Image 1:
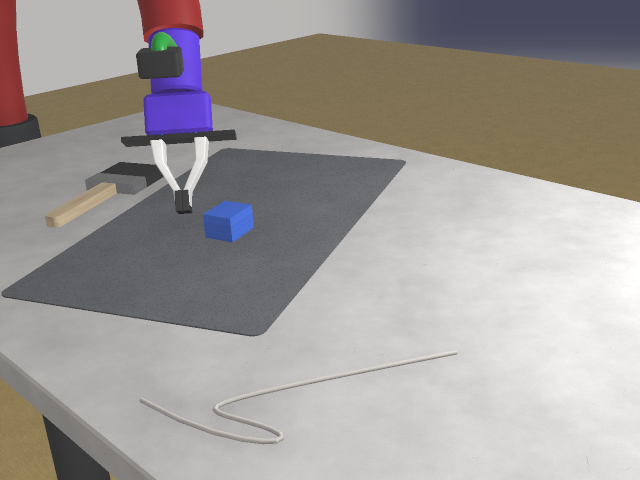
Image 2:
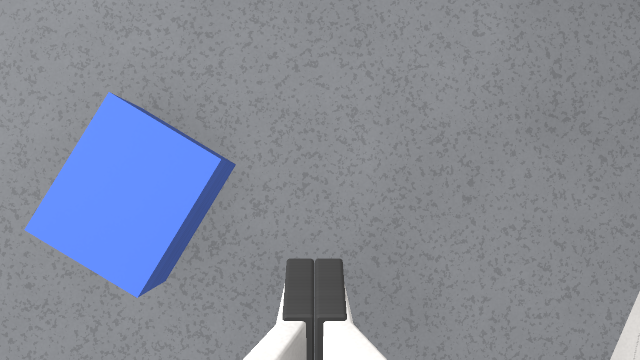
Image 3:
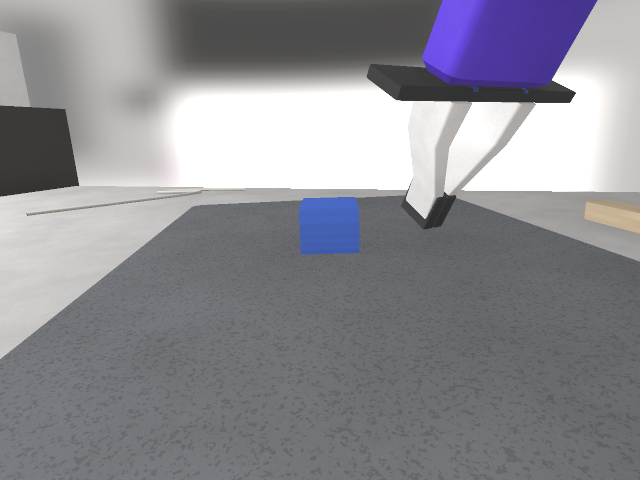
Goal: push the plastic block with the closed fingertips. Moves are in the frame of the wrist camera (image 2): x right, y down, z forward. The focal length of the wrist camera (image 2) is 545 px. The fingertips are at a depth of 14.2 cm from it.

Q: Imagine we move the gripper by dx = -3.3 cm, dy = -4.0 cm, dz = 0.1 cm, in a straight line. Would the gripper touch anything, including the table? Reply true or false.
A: true

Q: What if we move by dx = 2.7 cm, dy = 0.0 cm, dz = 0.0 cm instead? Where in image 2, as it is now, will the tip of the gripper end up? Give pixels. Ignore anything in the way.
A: [417, 293]
